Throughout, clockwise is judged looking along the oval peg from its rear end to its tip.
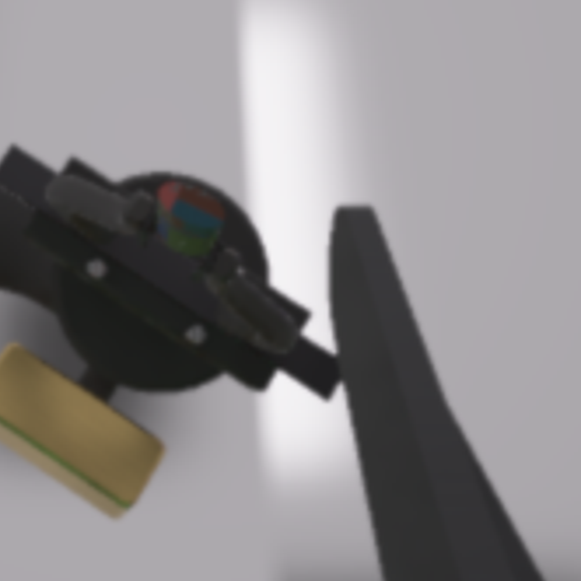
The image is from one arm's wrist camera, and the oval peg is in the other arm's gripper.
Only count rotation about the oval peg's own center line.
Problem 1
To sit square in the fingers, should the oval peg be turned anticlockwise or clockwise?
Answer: anticlockwise
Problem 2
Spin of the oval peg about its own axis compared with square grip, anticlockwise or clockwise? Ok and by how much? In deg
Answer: 7.1 degrees clockwise
